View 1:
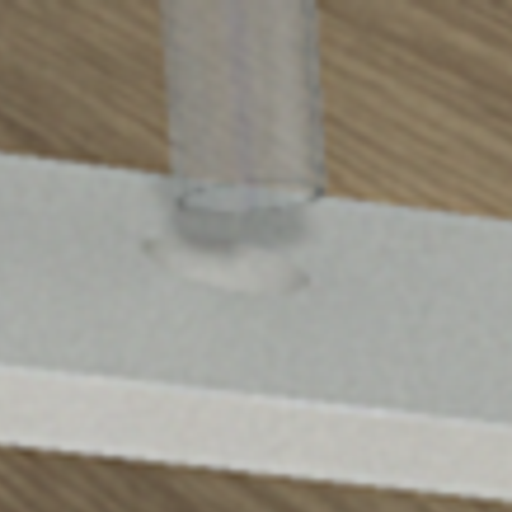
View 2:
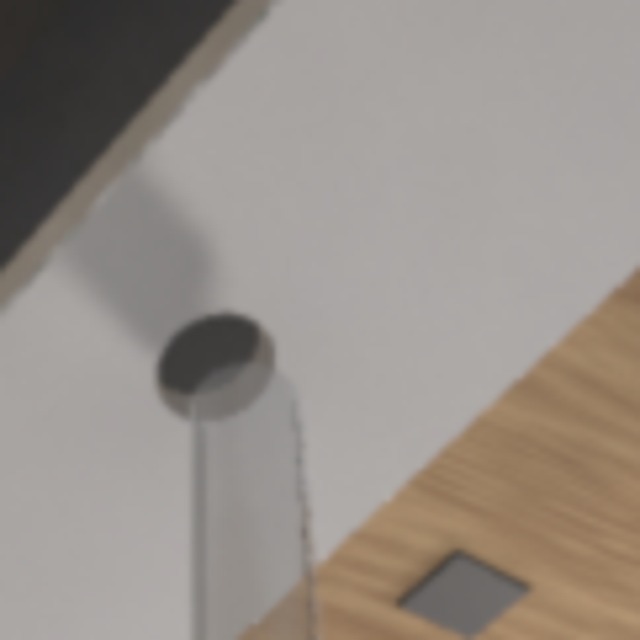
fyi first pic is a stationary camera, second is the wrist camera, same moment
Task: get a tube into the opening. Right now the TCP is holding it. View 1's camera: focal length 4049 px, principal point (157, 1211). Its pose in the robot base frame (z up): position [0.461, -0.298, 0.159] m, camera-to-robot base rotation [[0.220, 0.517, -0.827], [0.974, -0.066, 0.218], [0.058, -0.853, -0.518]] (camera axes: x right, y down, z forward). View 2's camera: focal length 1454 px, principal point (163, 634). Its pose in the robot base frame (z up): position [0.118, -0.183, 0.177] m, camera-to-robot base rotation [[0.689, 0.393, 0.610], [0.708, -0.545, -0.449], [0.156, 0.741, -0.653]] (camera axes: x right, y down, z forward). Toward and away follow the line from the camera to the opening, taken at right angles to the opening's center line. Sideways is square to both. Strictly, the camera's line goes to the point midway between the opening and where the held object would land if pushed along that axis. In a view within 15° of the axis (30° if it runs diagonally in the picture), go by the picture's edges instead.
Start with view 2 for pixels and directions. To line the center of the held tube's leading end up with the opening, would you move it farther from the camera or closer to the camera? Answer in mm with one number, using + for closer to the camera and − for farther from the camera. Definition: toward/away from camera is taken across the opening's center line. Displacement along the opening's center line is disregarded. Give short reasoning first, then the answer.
View 2: tip at (246, 409), opening at (216, 368)
View 1: tip at (250, 196), opening at (226, 264)
Let g be the gap along the axis, d the offset away from view 2's camera, and s the offset to the right in view 2
s ≈ 0.8 mm
In view 2 it looks 4.6 mm out along the axis: 0.59 g + 0.81 d = 4.6
In view 1 it looks 4.7 mm out along the axis: 0.96 g - 0.27 d - 0.02 s = 4.7
Solving: g = 5.4 mm, d = 1.7 mm
Answer: 1.7
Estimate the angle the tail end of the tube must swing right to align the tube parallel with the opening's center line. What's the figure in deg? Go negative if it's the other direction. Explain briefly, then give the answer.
Tip at (246, 409)
20 mm back along its center line: (252, 561)
If it were straight, that would be at (317, 542)
The difference has a component of 66.4 px left
At about 12.08 px/mm, that's 66.4 / 12.08 = 5.5 mm
Its tail end leans asin(5.5 / 20) = 16° that way, so its tip points right
Answer: 16
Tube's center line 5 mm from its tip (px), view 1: (245, 121)
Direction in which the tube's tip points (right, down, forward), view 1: [0.08, 0.90, 0.42]
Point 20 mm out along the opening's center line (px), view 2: (281, 494)
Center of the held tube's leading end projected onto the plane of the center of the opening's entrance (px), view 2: (230, 377)
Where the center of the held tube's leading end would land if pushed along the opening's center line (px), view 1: (234, 273)
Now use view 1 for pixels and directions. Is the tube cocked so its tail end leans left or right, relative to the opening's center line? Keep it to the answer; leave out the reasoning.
Left
